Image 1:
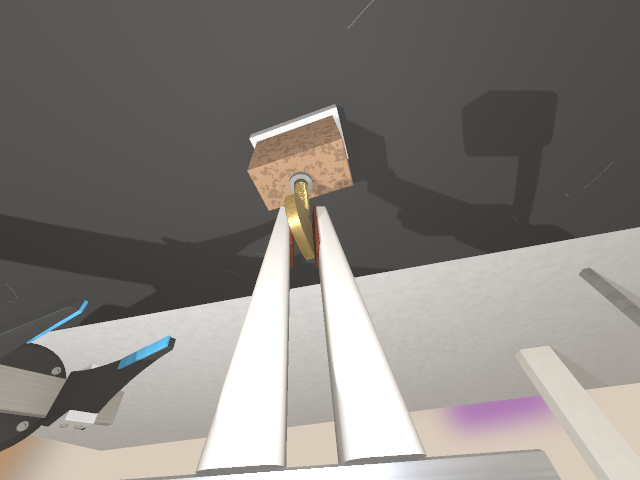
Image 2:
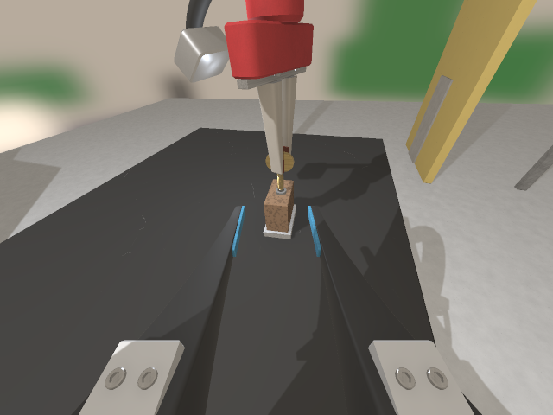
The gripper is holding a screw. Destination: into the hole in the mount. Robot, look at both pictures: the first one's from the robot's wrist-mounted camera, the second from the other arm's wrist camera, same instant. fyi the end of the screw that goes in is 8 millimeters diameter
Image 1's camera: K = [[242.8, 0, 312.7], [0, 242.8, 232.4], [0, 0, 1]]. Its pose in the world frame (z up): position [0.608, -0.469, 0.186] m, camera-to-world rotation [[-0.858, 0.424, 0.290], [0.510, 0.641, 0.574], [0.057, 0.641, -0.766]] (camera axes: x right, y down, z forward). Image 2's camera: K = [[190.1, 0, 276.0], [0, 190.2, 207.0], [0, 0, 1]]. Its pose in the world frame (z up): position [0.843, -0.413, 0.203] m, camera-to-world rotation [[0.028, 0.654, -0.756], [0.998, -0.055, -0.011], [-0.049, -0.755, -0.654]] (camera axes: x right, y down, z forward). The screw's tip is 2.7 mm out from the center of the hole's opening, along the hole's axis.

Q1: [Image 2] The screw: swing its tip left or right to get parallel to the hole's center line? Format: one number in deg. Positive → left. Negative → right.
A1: 0
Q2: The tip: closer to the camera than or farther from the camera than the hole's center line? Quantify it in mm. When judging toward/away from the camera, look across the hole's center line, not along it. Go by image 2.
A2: 0.0 mm
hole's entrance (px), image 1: (300, 185)
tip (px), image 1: (301, 187)
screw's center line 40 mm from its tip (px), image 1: (302, 231)
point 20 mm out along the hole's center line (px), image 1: (301, 203)
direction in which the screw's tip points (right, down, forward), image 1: [-0.06, -0.64, 0.77]
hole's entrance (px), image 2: (280, 189)
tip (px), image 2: (280, 188)
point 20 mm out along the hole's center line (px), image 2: (280, 176)
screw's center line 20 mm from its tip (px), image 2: (280, 174)
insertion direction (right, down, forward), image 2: [0.05, 0.75, 0.65]
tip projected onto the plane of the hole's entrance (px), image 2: (280, 189)
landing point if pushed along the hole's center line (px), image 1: (300, 185)
